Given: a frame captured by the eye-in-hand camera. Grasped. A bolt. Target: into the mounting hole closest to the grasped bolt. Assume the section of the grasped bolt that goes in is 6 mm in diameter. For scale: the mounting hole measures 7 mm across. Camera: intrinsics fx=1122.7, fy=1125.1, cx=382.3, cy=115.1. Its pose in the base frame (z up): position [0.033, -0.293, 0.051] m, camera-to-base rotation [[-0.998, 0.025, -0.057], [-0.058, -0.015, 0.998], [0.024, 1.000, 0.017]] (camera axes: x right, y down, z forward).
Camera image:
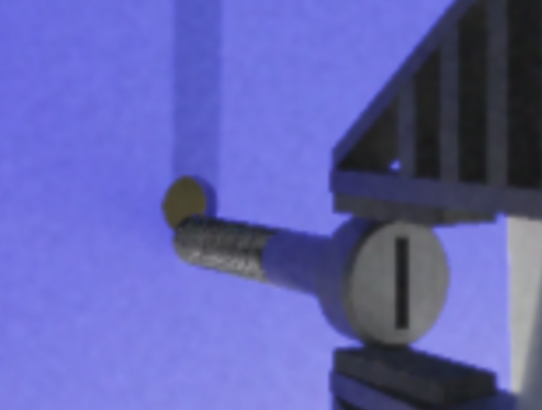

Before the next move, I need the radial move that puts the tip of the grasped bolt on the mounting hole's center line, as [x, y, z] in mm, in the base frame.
[0.3, -0.2, -3.9]

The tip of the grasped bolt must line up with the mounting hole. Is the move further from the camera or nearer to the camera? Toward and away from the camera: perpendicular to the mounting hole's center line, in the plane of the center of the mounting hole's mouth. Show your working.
Tip at (194, 239), mounting hole at (190, 205)
Gap along the axis ≈ 0.1 mm
Pushed straight in, it lands at (194, 239)
Its miss has a component of 10.5 px further from the camera
Scale that way ≈ 8.06 px/mm
Offset = 10.5 / 8.06 = 1.3 mm
So: Nearer

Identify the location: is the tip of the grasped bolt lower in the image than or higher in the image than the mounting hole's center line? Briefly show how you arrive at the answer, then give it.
Tip at (194, 239), mounting hole at (190, 205)
Gap along the axis ≈ 0.1 mm
Pushed straight in, it lands at (194, 239)
Its miss has a component of 32.8 px toward the bottom of the picture
Scale that way ≈ 8.94 px/mm
Offset = 32.8 / 8.94 = 3.7 mm
So: Lower

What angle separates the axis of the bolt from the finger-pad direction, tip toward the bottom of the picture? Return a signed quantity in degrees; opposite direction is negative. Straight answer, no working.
0

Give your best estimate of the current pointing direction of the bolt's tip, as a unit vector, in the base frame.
[0.52, 0.85, 0.00]
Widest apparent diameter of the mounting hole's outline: 63 px
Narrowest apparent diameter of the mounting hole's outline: 56 px
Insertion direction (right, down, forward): [-0.57, 0.00, 0.82]
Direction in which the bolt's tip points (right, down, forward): [-0.57, 0.00, 0.82]
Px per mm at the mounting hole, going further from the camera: 8.1
